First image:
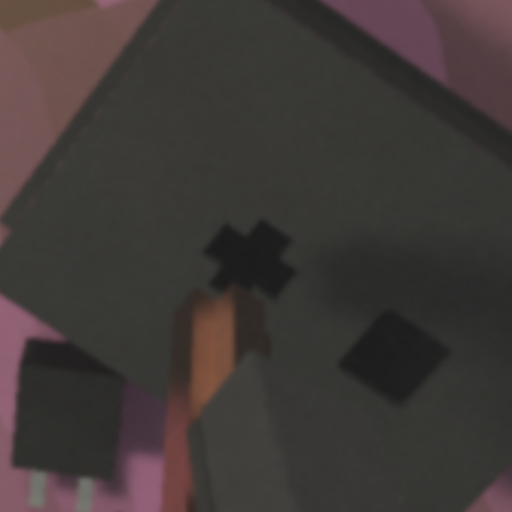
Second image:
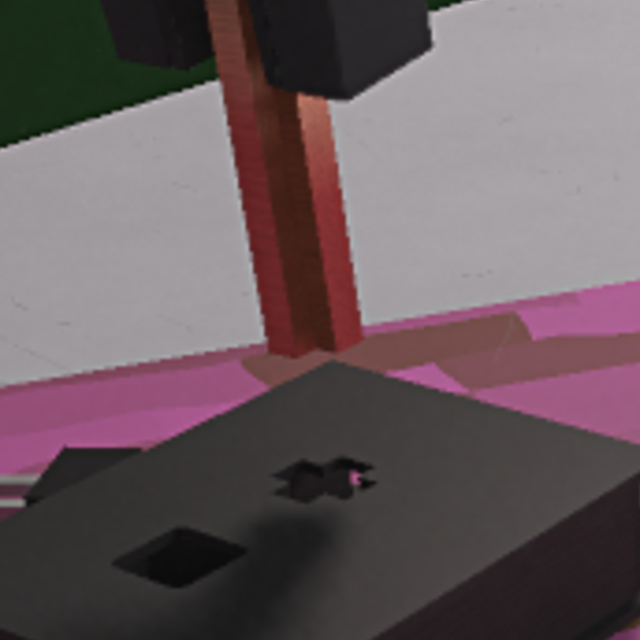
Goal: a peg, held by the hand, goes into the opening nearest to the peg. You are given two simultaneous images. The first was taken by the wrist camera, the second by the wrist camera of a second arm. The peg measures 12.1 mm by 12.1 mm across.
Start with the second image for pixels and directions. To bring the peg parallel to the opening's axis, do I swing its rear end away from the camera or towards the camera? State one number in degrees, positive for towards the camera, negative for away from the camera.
-0.1
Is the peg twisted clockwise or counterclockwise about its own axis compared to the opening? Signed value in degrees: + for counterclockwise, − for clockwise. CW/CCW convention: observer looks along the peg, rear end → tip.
0.0
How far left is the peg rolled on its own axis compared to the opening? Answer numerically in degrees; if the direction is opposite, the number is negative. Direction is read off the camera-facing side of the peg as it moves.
0.0
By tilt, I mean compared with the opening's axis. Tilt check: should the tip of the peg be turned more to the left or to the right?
left
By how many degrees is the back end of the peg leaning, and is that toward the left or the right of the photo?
3.0°, toward the left.
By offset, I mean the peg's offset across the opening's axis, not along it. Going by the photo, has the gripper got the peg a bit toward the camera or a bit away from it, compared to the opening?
A bit away from the camera, 3.8 mm.
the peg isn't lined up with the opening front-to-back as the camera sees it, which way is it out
back, away from the camera
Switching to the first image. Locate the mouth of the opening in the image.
x=251, y=263
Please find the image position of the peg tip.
x=221, y=323
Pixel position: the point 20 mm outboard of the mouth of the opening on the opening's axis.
x=251, y=335
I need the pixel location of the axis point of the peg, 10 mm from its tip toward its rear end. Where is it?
x=221, y=367
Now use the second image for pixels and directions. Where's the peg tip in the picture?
x=315, y=338
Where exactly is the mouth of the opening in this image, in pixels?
x=323, y=479
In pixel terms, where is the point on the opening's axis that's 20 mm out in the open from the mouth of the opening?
x=307, y=333
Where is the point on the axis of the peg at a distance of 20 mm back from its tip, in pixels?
x=290, y=184
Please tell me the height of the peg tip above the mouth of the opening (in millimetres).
17.7
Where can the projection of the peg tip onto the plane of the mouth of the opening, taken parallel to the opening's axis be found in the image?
x=329, y=466
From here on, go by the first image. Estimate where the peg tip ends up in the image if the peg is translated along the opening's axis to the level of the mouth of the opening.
x=223, y=261
